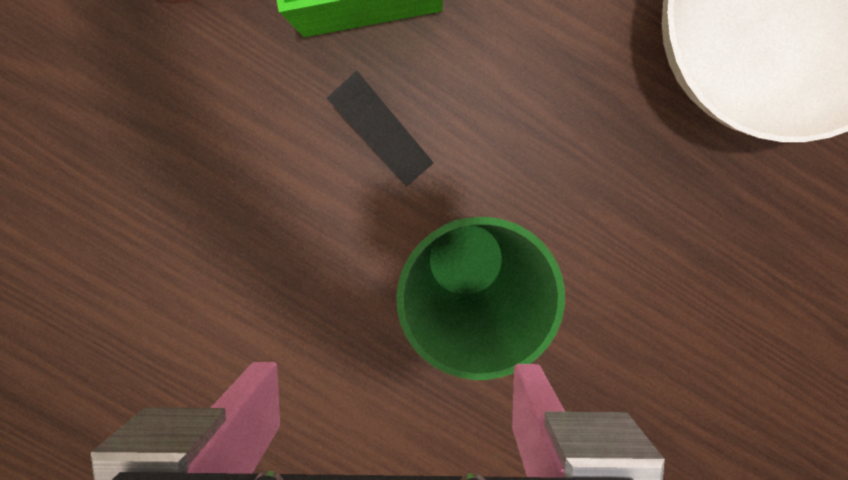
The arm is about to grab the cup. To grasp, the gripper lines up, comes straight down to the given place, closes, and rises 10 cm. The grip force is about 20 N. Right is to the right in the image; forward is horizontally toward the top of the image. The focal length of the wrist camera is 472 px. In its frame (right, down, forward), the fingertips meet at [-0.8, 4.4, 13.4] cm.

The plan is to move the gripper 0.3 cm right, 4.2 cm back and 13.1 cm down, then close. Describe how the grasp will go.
A finger hits the cup on the way in.

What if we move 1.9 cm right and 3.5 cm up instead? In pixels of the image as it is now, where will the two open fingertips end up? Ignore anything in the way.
[316, 470] and [628, 474]

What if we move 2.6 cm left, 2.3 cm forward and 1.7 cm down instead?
[212, 298] and [421, 299]
